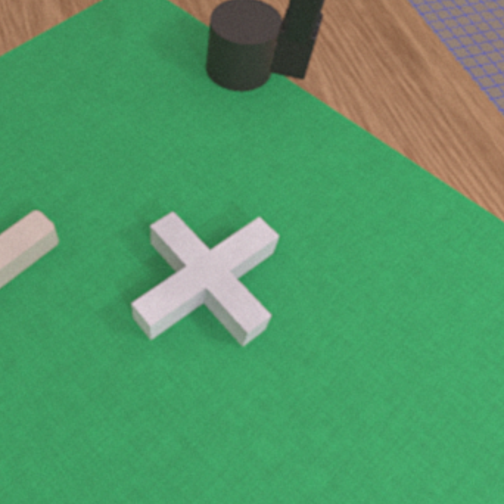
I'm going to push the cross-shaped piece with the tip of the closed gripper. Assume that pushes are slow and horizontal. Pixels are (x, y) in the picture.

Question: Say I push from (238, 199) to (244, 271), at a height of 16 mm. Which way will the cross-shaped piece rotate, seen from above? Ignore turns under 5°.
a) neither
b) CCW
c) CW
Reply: c
